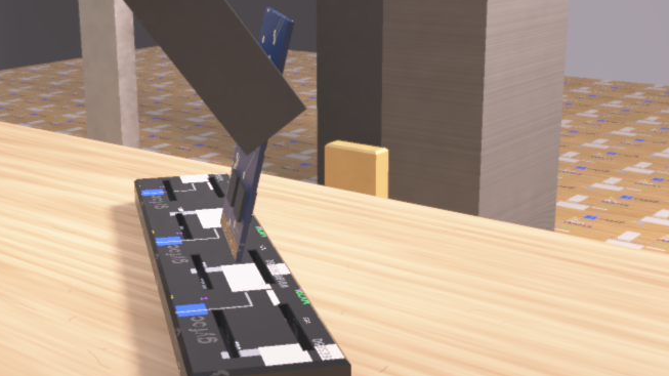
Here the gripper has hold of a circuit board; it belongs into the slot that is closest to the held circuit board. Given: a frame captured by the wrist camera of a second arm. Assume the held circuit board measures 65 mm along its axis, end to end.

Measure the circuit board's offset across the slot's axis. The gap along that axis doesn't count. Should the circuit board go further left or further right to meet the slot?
left

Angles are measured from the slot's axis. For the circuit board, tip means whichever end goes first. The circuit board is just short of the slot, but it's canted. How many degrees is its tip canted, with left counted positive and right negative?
+13°

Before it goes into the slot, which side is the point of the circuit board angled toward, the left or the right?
It's angled toward the left.
